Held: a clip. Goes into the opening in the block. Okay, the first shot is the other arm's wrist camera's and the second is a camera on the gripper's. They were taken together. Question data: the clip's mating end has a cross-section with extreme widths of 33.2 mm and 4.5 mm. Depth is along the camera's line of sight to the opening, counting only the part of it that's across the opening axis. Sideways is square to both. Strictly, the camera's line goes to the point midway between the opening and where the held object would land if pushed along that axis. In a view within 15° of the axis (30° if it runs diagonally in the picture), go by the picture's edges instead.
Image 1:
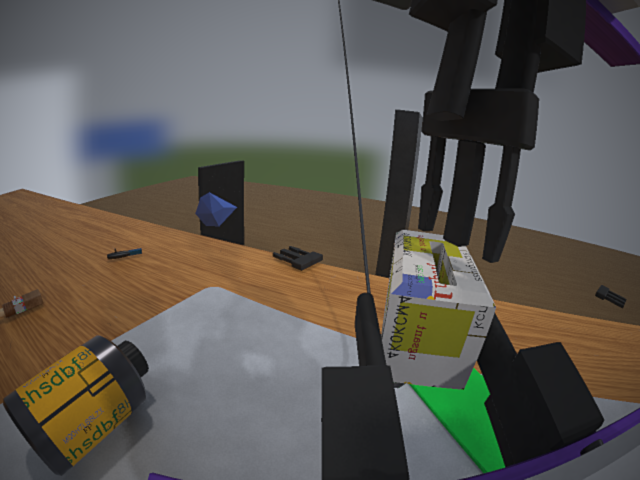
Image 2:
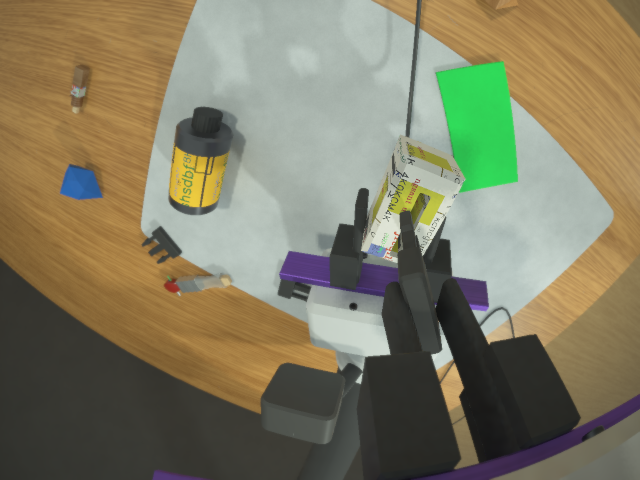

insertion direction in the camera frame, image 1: [-0.05, 0.94, 0.34]
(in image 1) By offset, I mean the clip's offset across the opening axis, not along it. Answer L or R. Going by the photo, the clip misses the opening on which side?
R
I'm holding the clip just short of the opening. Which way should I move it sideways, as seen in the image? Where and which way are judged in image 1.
Left.
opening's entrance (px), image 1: [441, 259]
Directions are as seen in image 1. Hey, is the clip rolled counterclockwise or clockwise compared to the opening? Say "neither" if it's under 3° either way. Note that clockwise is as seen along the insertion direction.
counterclockwise
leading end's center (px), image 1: [455, 243]
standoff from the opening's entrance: 6.5 mm
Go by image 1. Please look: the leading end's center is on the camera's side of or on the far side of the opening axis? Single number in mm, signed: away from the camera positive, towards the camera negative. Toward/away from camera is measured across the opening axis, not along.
-1.5
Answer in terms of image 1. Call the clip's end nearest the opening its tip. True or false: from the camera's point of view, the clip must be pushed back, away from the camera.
True
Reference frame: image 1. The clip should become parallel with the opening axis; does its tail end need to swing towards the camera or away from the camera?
towards
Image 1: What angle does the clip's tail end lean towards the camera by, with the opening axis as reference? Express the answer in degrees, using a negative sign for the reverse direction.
-2
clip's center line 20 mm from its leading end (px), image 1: [467, 175]
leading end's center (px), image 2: [413, 242]
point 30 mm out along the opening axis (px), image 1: [457, 160]
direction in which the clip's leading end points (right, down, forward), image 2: [0.17, -0.54, 0.82]
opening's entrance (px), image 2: [409, 227]
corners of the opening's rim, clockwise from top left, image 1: [429, 240], [443, 242], [457, 286], [438, 283]
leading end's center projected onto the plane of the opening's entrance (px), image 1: [451, 263]
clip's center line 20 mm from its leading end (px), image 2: [417, 272]
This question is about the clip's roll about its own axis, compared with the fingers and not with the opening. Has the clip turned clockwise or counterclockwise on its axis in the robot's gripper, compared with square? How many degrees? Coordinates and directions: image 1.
22° counterclockwise
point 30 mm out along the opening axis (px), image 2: [412, 273]
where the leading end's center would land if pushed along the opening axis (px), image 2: [412, 233]
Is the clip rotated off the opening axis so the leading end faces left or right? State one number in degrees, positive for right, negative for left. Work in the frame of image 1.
-1
